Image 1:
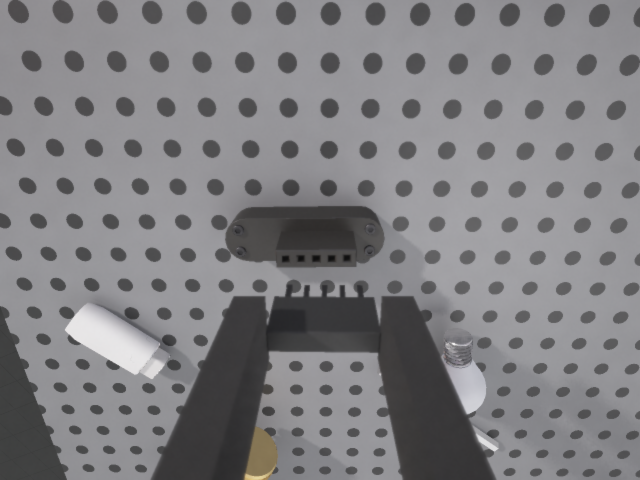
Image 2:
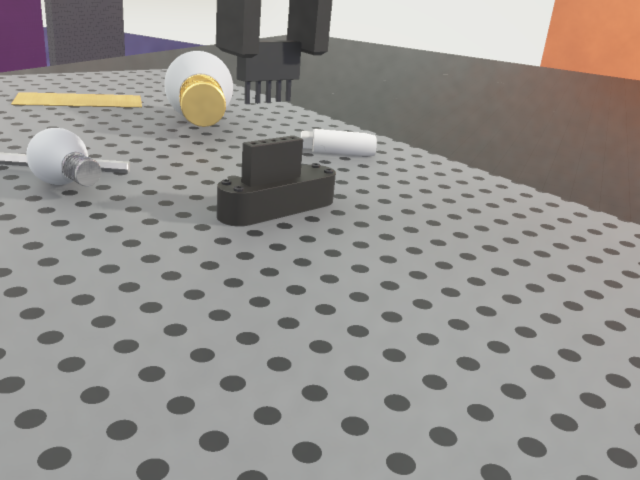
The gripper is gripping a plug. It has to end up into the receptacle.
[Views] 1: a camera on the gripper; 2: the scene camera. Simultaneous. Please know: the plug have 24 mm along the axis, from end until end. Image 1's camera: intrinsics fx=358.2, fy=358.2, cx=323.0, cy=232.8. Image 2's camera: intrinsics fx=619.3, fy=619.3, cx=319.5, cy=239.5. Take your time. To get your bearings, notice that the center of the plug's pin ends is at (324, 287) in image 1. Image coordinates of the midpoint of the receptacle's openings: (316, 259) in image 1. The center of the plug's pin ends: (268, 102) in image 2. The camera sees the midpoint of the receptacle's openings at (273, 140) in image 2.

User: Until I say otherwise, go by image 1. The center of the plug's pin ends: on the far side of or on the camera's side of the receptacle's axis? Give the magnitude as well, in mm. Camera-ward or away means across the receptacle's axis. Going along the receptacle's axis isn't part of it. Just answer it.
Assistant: Far side, 1.5 mm

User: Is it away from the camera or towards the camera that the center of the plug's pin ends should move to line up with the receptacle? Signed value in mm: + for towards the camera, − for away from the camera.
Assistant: 1.5
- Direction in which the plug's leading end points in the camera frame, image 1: [0.02, -0.41, 0.91]
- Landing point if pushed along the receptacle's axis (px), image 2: (266, 140)
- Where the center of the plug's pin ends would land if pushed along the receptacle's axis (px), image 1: (324, 263)

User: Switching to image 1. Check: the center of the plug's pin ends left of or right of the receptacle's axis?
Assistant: Right

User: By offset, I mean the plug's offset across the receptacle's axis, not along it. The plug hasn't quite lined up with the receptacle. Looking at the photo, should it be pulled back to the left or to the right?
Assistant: It should be pulled back to the left.
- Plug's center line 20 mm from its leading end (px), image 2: (269, 50)

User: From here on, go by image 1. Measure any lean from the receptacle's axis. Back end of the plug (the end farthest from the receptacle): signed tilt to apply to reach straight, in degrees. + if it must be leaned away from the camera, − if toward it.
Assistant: -3°

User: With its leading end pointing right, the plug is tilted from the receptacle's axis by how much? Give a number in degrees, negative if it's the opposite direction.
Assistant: 1
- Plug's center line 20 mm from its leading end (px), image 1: (323, 332)
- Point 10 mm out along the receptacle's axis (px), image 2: (275, 116)
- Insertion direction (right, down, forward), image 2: [-0.09, 0.91, 0.41]
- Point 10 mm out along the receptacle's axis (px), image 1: (315, 273)
